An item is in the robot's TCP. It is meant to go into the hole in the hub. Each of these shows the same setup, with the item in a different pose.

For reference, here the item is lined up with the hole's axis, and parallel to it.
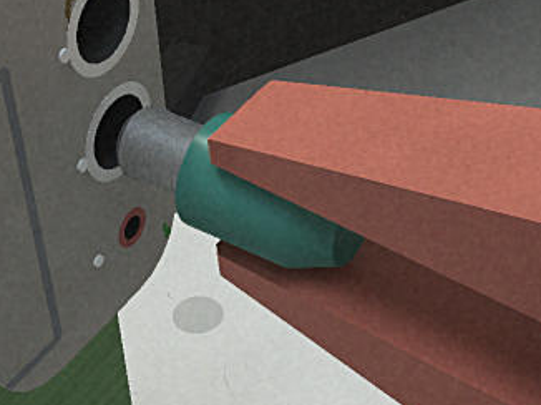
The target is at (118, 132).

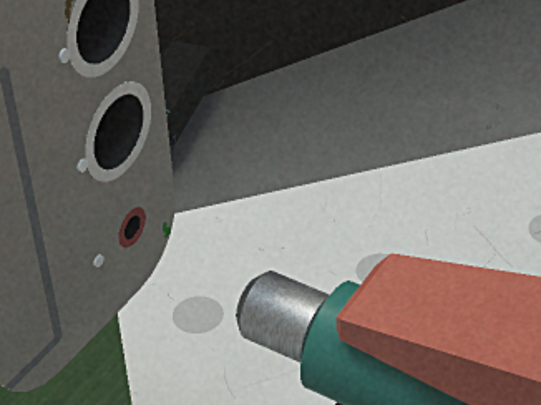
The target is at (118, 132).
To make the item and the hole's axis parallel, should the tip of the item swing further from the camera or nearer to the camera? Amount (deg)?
further, 2 deg

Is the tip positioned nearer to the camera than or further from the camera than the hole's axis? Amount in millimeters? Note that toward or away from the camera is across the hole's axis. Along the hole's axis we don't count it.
further, 16.2 mm

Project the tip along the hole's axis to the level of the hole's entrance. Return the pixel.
(128, 246)

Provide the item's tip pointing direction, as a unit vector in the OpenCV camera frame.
[-0.87, -0.35, 0.35]

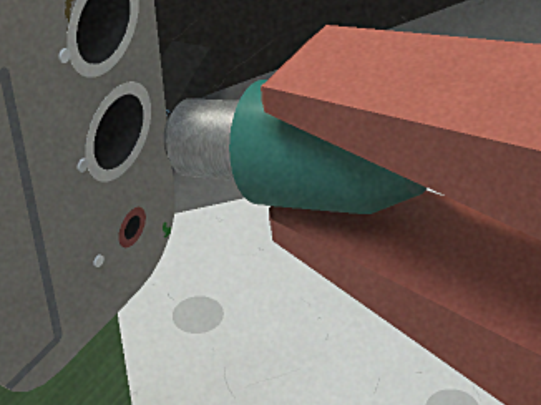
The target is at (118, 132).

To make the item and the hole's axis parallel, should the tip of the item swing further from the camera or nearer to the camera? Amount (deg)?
nearer, 6 deg

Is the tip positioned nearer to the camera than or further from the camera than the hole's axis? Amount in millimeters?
nearer, 2.9 mm

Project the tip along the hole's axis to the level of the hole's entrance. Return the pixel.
(115, 111)

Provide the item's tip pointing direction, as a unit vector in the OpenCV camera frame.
[-0.88, -0.09, 0.47]

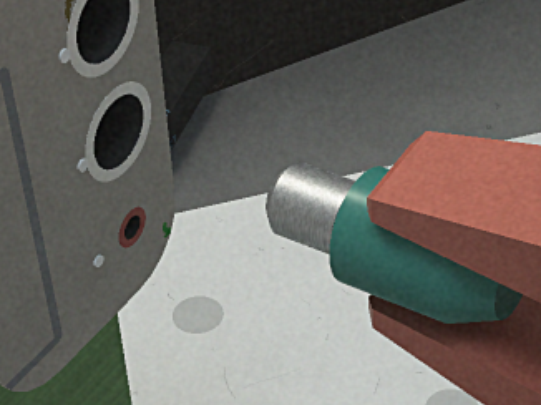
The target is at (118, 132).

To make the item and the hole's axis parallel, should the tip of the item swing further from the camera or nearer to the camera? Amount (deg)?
nearer, 5 deg

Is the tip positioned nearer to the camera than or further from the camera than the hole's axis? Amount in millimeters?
further, 6.3 mm

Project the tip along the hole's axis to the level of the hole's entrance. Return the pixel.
(140, 137)

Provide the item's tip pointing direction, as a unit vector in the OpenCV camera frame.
[-0.84, -0.31, 0.45]

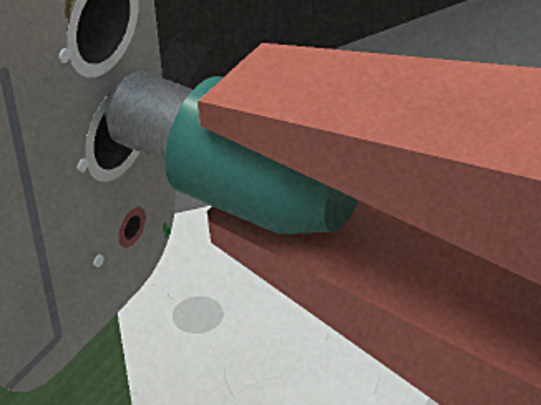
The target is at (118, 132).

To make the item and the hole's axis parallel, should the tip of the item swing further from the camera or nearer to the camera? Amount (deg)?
0 deg

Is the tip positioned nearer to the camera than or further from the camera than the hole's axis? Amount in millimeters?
nearer, 3.6 mm

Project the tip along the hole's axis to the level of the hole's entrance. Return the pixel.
(116, 101)

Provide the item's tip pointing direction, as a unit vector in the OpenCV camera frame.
[-0.85, -0.36, 0.38]

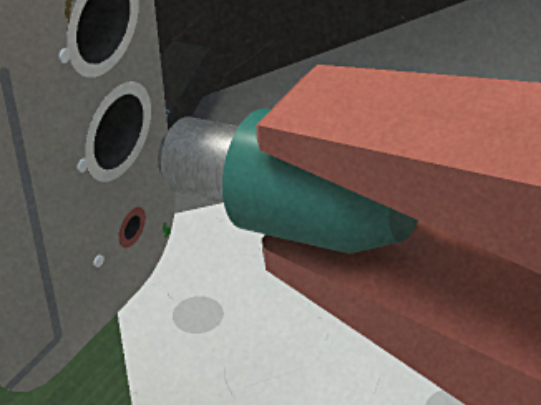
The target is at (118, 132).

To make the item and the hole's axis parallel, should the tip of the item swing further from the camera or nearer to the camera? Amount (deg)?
nearer, 4 deg

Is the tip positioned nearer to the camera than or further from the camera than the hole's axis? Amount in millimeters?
further, 0.2 mm

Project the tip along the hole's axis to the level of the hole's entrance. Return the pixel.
(120, 131)

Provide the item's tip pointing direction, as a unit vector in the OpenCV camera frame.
[-0.88, -0.20, 0.44]

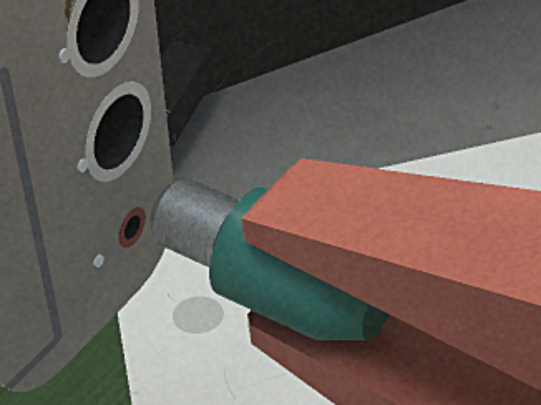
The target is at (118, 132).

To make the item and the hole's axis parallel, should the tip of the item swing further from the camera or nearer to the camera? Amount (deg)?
further, 1 deg

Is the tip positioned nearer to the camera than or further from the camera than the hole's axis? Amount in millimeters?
further, 8.9 mm

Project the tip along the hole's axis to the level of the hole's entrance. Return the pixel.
(127, 191)

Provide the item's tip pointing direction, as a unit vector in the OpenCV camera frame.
[-0.86, -0.37, 0.36]

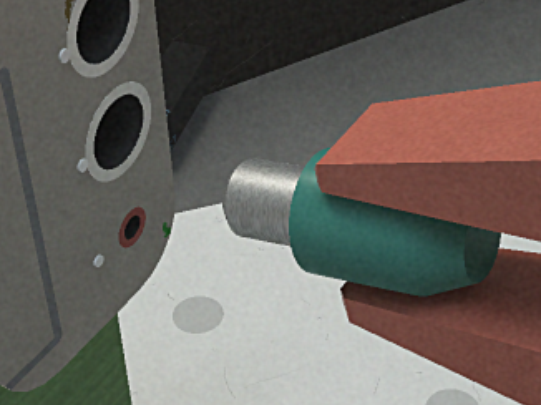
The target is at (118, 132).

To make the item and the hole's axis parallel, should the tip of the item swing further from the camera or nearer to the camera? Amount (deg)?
nearer, 8 deg

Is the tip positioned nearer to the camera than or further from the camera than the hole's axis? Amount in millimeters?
nearer, 1.8 mm

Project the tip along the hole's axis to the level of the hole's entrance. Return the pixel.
(107, 141)

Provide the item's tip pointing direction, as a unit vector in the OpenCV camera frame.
[-0.86, -0.16, 0.49]
